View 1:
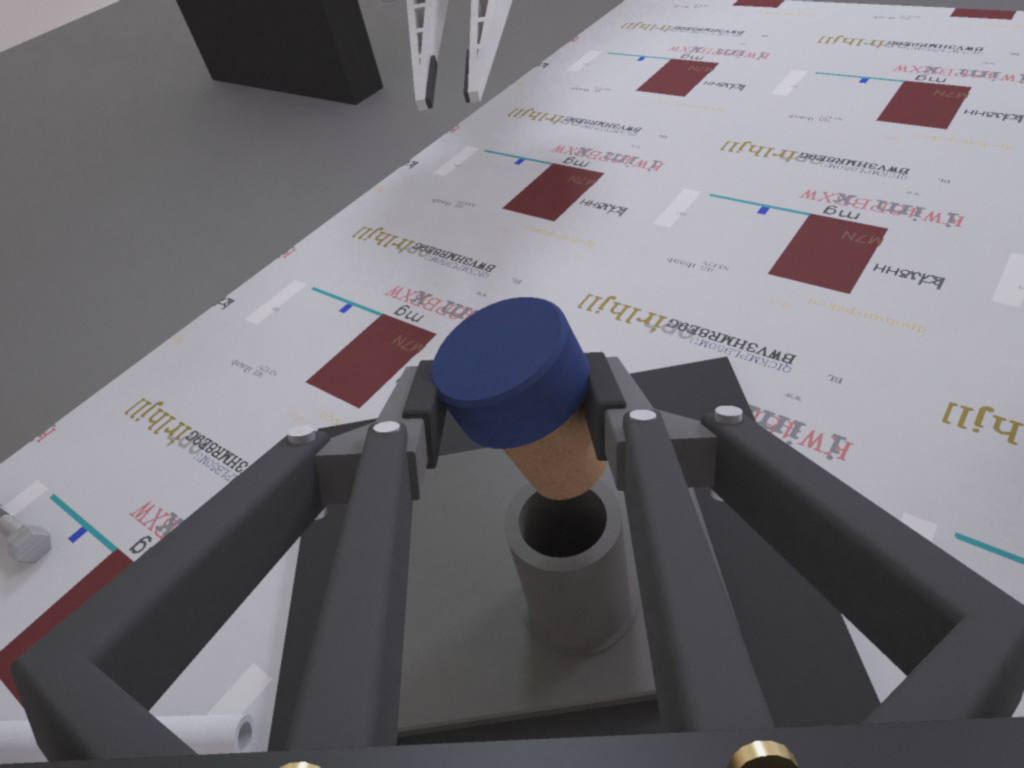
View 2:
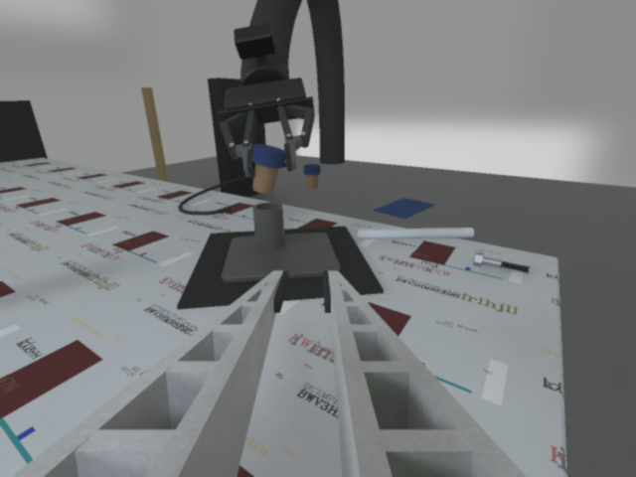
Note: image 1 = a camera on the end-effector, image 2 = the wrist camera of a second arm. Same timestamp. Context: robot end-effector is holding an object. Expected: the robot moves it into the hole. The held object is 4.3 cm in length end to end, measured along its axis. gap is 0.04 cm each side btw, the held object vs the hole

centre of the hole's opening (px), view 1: (562, 518)
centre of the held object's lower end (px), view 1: (568, 465)
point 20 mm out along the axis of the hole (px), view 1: (552, 471)
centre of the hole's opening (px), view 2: (267, 206)
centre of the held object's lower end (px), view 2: (262, 190)
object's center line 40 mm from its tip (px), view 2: (270, 151)
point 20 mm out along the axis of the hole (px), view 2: (266, 187)
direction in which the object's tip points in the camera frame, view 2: [-0.24, 0.90, 0.36]
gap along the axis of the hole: 18.1 mm
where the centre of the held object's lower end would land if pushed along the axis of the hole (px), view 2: (263, 207)
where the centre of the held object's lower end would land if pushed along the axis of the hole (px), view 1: (575, 507)
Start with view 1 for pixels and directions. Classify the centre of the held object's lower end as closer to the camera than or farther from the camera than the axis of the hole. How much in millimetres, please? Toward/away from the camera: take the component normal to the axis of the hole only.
farther, 2.6 mm
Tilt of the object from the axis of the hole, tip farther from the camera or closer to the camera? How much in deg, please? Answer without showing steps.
closer, 2°
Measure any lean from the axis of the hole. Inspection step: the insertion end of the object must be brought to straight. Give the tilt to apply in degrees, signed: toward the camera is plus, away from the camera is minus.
-2°
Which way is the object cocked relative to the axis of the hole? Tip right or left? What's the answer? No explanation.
right
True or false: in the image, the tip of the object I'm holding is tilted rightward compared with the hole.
True
